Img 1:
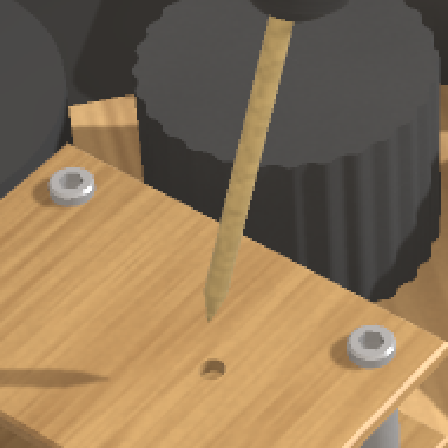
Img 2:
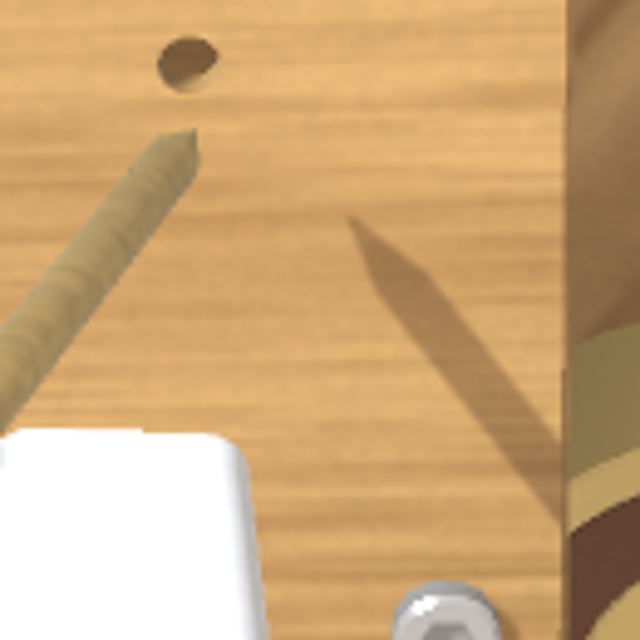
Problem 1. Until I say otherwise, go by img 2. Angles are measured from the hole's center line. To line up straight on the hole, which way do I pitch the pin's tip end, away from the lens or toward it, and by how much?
Toward the lens, 6°
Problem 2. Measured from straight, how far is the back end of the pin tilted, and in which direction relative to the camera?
6°, toward the camera
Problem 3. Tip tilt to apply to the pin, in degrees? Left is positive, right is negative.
+16°
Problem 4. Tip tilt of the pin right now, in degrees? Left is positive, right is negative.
-16°
